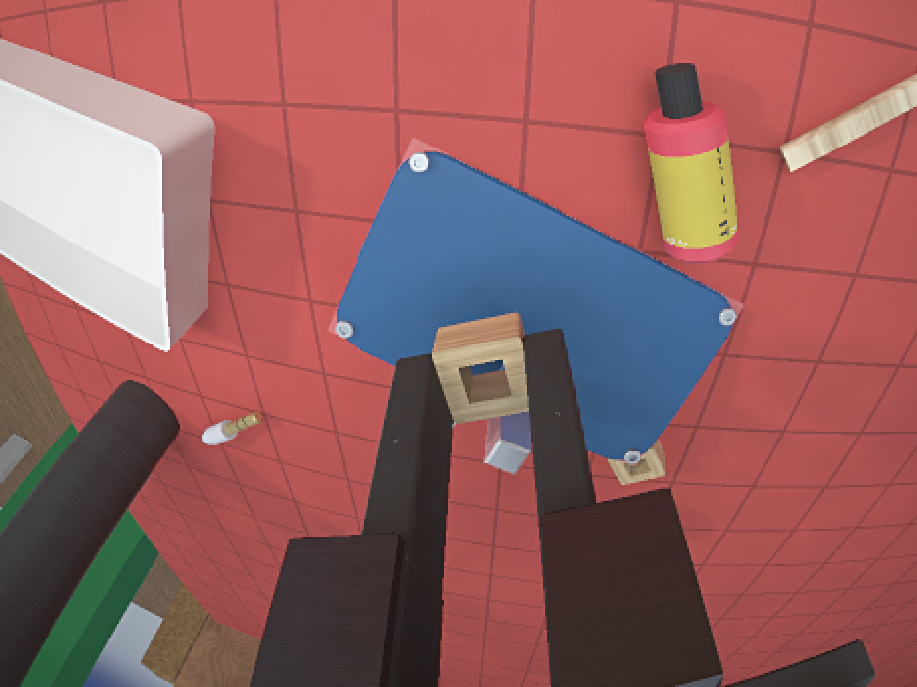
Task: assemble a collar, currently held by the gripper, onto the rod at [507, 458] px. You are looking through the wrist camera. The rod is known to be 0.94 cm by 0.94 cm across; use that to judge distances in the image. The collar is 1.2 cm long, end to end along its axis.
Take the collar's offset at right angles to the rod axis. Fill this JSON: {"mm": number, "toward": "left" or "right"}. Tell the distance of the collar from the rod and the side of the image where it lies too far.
{"mm": 6.6, "toward": "left"}
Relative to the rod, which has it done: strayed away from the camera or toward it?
toward
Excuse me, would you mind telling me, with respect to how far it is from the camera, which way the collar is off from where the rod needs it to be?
Too near the camera
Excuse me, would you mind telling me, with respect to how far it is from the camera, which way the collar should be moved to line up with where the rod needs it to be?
Farther from the camera
